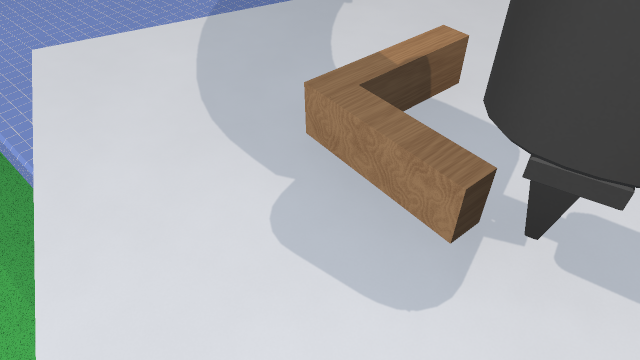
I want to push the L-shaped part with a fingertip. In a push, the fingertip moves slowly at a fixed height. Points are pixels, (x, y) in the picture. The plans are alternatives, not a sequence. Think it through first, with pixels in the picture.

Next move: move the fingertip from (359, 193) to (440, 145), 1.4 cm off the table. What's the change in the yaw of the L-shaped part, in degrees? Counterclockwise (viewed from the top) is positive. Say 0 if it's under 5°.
Center of mass: (394, 111)
Looking along the push, its line passes 3.1 cm right of the center of mass.
Pushing on the right turns it counterclockwise.
Answer: 27

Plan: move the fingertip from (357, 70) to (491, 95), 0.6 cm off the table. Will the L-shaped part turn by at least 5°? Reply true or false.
Center of mass: (394, 111)
Looking along the push, its line passes 4.7 cm left of the center of mass.
Pushing on the left turns it clockwise.
Answer: true

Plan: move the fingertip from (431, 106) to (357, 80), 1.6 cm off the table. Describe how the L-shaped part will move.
Center of mass: (394, 111)
Looking along the push, its line passes 1.2 cm right of the center of mass.
Pushing on the right turns it counterclockwise.
Answer: It slides, and turns counterclockwise by about 20° (seen from above).

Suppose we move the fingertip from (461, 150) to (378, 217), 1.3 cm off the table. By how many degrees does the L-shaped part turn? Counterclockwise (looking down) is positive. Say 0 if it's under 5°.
Center of mass: (394, 111)
Looking along the push, its line passes 3.9 cm left of the center of mass.
Pushing on the left turns it clockwise.
Answer: -35

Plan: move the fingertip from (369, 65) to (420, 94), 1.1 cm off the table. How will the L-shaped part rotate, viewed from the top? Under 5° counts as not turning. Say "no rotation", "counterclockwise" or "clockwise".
Center of mass: (394, 111)
Looking along the push, its line passes 2.7 cm left of the center of mass.
Pushing on the left turns it clockwise.
Answer: clockwise
